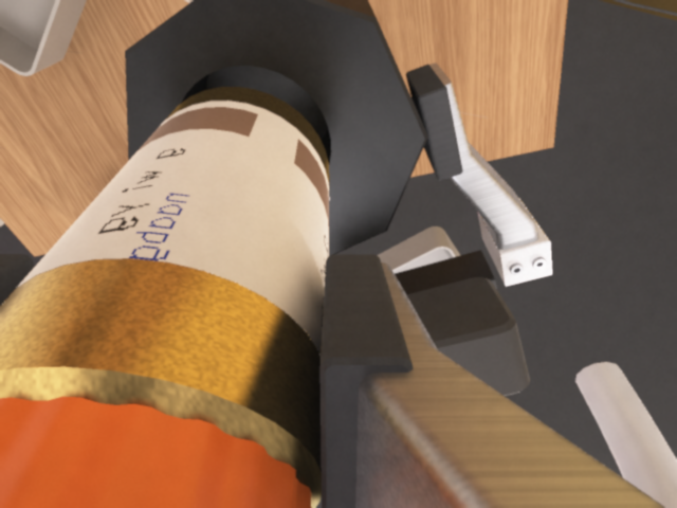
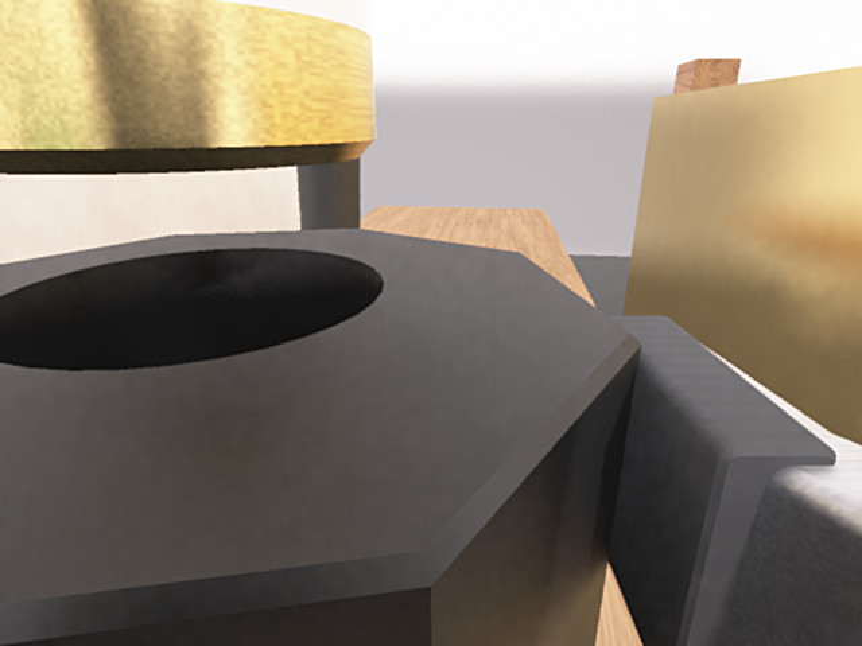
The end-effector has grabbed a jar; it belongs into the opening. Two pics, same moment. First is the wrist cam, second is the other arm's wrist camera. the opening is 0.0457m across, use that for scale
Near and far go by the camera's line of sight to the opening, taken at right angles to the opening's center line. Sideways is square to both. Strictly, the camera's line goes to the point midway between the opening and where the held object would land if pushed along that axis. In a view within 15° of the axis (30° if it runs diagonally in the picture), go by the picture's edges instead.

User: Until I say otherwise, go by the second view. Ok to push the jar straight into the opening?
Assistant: Yes. It's lined up and straight, so guide it straight in.
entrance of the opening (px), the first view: [254, 147]
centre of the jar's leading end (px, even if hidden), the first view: [246, 170]
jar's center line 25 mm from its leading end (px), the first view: [227, 223]
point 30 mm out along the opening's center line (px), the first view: [235, 200]
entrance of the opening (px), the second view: [199, 289]
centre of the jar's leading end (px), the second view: [181, 158]
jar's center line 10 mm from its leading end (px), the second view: [165, 60]
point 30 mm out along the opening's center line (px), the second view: [152, 11]
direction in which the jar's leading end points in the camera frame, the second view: [0.00, 0.93, 0.36]
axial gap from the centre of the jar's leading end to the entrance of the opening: 15.5 mm
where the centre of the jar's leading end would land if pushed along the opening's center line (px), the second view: [202, 288]
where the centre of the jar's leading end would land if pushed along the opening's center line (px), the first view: [255, 146]
